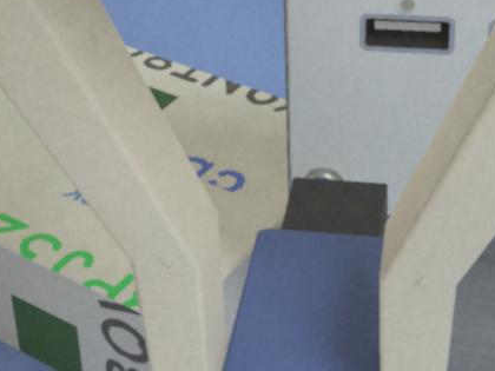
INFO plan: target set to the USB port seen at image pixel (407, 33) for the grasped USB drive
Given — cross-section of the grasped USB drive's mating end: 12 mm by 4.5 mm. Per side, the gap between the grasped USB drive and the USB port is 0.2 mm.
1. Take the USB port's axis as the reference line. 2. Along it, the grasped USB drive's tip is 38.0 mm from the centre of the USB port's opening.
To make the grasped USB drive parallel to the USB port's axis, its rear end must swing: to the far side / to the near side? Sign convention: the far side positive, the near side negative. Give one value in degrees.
-2
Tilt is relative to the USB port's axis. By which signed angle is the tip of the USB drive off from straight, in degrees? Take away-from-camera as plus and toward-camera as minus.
-2°
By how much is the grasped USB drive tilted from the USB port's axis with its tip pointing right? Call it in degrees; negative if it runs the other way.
+1
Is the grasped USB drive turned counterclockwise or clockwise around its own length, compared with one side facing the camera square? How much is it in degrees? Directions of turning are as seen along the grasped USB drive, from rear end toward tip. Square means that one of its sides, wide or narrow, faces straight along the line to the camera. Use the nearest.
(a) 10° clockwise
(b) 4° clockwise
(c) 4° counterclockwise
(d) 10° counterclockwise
d
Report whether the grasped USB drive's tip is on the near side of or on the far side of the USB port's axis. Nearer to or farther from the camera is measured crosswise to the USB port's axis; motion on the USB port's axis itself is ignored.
far side
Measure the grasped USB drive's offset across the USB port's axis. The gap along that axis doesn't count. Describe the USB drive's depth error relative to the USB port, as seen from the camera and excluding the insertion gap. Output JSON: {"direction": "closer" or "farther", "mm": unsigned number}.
{"direction": "farther", "mm": 2.5}
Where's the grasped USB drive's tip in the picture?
[340, 192]
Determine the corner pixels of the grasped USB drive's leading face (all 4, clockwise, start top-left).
[293, 175], [387, 182], [388, 210], [294, 203]
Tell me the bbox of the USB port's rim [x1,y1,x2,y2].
[364, 17, 450, 50]
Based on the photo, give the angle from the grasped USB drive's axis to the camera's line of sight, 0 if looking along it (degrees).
40
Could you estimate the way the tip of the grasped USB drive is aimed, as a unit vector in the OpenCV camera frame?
[0.25, -0.53, 0.81]
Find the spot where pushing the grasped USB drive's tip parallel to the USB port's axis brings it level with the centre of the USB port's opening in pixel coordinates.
[363, 42]
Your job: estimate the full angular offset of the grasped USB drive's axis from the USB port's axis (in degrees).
3
